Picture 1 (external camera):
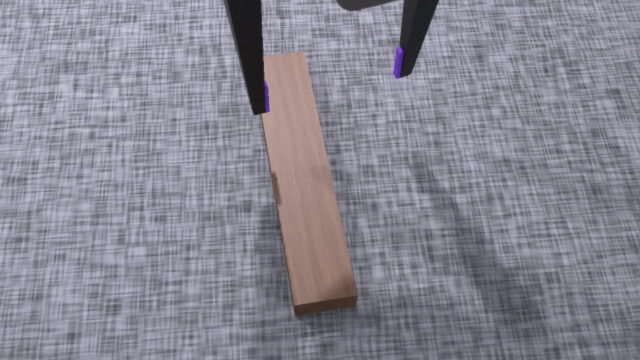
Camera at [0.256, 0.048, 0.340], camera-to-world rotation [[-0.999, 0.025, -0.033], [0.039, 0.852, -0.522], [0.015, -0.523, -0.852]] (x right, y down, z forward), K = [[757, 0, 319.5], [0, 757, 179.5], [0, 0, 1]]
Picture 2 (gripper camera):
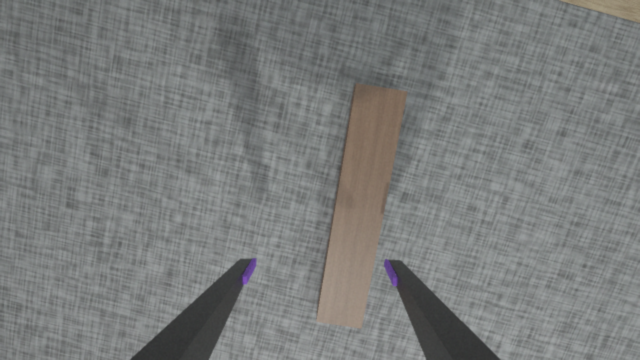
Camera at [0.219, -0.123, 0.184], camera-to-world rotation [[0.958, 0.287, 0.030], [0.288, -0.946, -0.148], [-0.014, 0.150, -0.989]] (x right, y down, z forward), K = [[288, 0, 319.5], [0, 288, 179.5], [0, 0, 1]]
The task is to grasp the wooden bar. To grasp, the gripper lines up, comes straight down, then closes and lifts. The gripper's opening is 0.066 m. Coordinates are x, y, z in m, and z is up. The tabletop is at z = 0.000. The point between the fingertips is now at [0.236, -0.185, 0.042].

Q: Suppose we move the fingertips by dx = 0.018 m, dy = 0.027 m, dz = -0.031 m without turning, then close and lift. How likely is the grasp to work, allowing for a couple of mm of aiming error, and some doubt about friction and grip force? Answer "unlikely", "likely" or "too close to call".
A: too close to call

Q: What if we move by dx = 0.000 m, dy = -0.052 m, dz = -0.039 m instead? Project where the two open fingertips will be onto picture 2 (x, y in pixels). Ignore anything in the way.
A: [250, 306] and [347, 307]

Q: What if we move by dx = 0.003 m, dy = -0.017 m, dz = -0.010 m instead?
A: [258, 282] and [376, 284]
